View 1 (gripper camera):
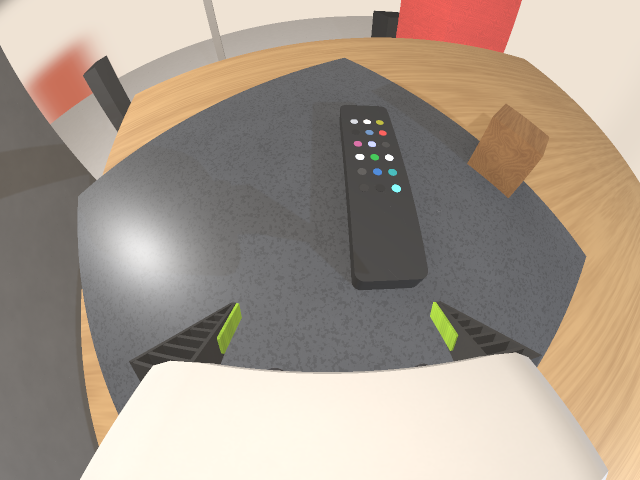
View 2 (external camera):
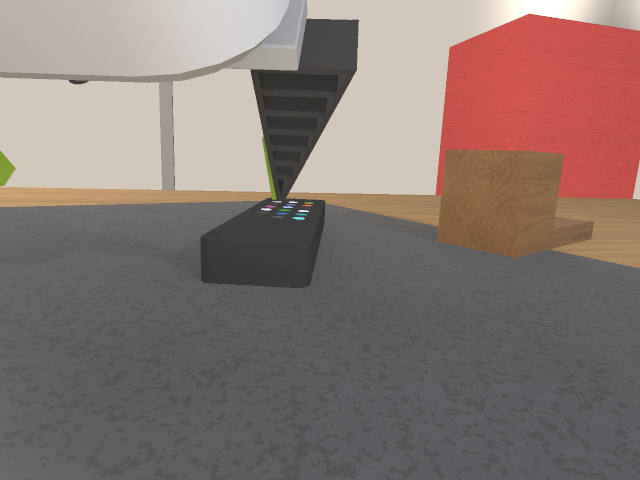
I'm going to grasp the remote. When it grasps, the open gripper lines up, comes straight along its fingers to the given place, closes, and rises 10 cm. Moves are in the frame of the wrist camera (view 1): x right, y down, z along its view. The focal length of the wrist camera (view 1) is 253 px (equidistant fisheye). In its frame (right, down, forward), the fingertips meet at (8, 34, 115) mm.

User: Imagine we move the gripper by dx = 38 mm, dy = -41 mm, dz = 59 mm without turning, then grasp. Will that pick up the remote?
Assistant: Yes

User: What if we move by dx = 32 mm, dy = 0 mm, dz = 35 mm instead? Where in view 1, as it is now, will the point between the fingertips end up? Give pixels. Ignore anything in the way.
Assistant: (385, 295)

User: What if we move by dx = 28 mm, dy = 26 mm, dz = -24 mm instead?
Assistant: (406, 383)

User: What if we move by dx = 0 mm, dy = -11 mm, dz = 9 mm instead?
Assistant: (336, 286)

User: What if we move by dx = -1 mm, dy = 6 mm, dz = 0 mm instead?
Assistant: (334, 324)

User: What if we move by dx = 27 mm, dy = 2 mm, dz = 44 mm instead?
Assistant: (374, 295)

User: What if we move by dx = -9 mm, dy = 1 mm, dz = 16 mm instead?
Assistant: (318, 306)
